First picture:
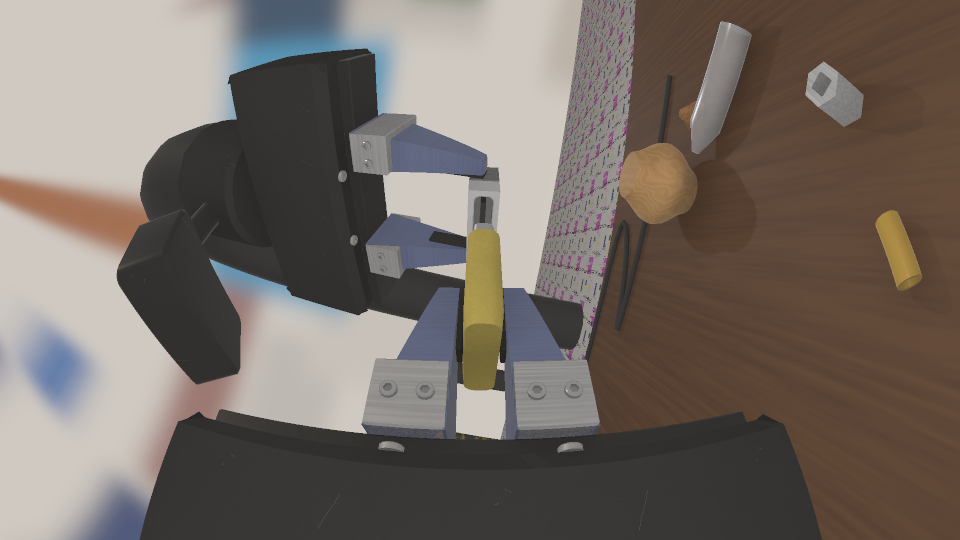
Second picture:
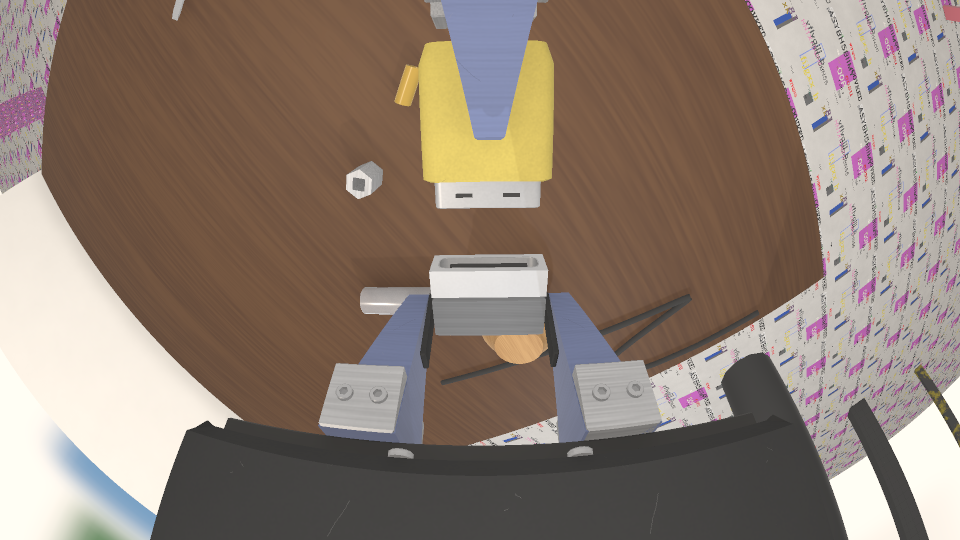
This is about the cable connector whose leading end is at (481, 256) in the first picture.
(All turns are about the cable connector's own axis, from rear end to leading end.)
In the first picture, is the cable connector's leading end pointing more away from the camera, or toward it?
away
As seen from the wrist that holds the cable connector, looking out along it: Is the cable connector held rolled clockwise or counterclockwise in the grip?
clockwise
